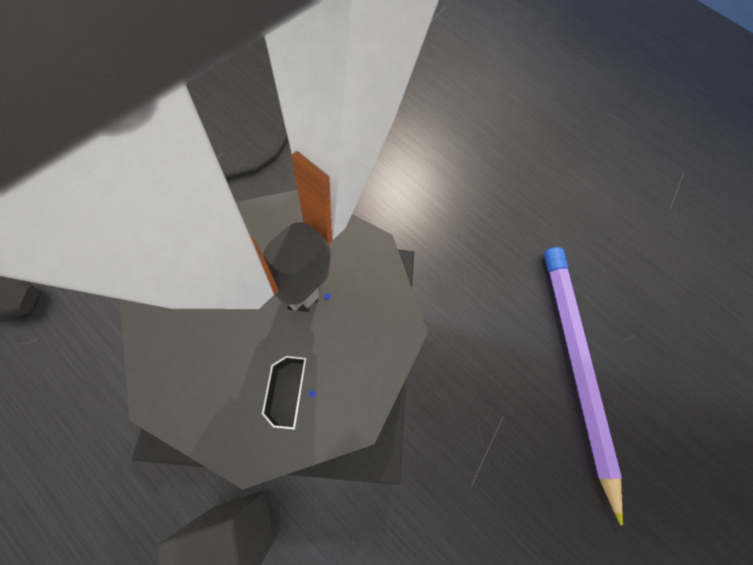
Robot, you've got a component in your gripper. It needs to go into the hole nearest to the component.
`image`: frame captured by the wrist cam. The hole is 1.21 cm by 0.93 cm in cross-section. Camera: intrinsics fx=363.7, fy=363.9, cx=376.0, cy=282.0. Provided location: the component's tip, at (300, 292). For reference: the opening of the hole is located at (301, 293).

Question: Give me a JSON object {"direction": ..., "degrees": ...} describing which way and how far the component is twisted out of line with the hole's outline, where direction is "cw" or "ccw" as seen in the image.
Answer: {"direction": "cw", "degrees": 35}
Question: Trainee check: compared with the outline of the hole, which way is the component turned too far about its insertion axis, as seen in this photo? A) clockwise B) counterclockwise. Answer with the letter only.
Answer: A
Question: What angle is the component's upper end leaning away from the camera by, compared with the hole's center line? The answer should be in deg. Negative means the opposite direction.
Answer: -3
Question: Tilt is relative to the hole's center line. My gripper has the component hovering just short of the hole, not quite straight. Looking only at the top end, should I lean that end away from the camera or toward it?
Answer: Away from the camera.
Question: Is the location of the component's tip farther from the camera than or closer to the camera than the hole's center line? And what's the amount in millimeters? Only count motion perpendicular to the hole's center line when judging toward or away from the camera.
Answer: 0.0 mm
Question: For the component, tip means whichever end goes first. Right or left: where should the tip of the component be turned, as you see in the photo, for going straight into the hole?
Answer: right
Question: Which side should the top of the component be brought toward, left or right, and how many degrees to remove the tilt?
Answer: Left, 3°
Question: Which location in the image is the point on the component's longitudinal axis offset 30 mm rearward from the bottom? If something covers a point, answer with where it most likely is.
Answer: (295, 255)
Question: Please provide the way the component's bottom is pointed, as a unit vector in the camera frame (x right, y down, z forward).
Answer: [-0.15, 0.33, 0.93]
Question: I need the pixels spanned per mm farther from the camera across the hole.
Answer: 2.9
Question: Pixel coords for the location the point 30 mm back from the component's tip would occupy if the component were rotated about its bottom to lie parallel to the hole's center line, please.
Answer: (289, 251)
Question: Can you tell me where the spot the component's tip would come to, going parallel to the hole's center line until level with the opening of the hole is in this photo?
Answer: (301, 293)
